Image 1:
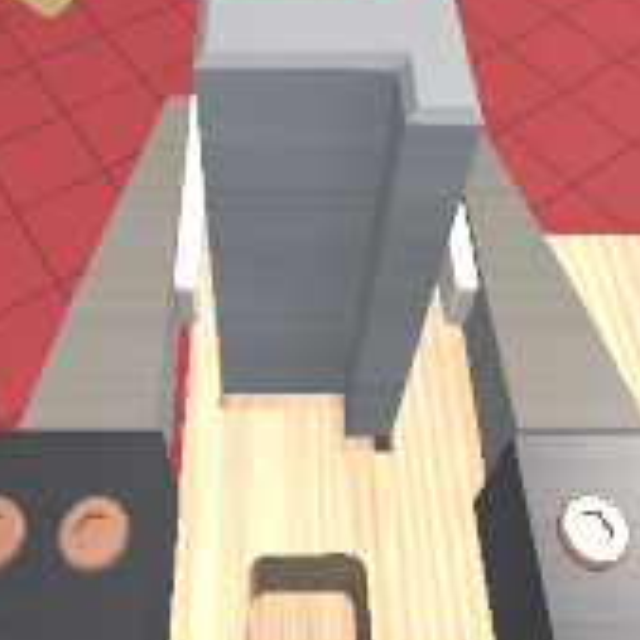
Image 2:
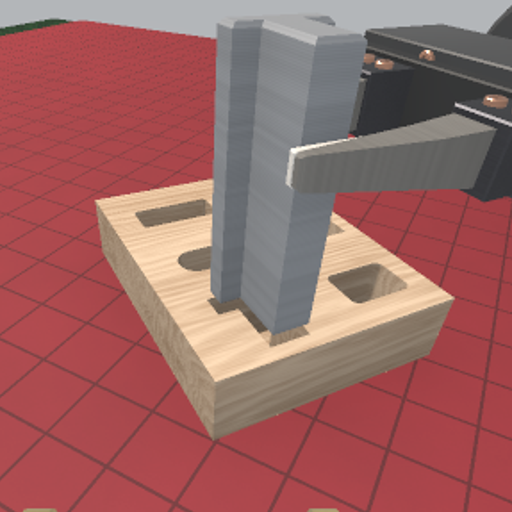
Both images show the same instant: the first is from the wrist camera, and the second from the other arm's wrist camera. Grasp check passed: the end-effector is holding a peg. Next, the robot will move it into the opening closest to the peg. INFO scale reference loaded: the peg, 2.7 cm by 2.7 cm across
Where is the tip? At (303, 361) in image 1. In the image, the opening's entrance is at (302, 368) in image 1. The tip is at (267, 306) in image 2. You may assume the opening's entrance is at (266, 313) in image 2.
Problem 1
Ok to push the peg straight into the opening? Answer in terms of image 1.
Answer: Yes. It's lined up and straight, so slide it straight in.
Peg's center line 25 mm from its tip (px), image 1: (309, 284)
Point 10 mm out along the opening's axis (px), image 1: (304, 341)
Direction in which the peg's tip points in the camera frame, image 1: [-0.02, 0.67, 0.74]
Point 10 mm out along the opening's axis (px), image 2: (269, 287)
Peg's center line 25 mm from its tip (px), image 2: (276, 237)
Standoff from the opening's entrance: 2.6 mm
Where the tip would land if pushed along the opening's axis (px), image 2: (266, 313)
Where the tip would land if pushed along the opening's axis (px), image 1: (302, 368)
